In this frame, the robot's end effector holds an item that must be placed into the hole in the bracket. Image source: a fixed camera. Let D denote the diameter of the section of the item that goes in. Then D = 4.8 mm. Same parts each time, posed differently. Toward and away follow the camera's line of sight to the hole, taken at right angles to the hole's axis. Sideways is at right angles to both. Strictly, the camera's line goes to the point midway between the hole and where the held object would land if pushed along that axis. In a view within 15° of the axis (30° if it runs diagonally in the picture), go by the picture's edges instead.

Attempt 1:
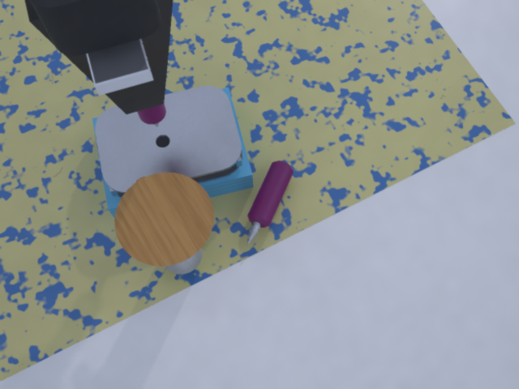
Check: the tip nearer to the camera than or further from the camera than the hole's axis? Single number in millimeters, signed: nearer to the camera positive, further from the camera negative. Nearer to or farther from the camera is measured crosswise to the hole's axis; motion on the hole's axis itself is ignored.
0

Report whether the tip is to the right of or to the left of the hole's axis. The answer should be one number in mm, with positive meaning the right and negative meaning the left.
0

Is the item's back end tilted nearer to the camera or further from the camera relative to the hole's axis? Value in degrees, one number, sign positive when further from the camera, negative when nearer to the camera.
0
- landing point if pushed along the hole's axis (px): [162, 141]

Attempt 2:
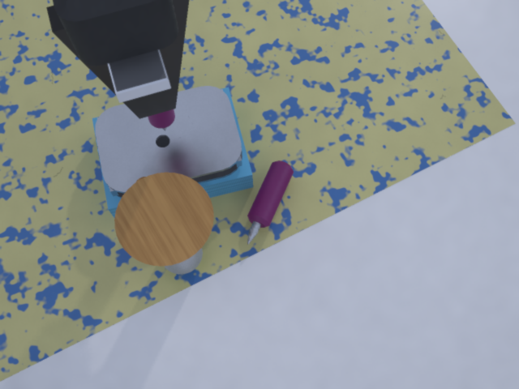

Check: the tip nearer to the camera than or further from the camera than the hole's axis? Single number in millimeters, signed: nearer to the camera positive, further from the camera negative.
-2

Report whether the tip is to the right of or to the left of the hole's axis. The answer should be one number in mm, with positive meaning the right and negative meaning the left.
+3
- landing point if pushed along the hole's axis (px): [167, 136]

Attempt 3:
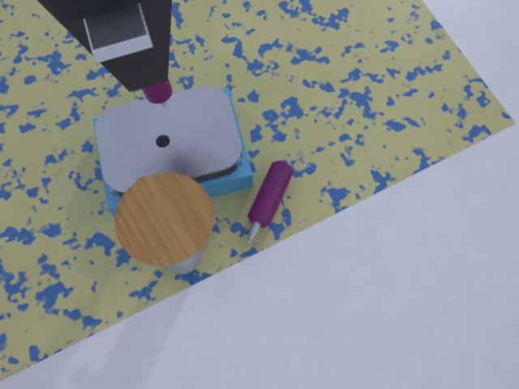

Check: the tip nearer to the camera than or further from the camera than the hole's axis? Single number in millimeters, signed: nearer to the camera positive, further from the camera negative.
-5

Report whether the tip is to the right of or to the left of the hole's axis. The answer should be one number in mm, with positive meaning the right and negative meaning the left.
+7

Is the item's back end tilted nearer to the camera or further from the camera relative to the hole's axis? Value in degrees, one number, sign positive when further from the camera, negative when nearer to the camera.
+1
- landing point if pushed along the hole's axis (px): [172, 129]
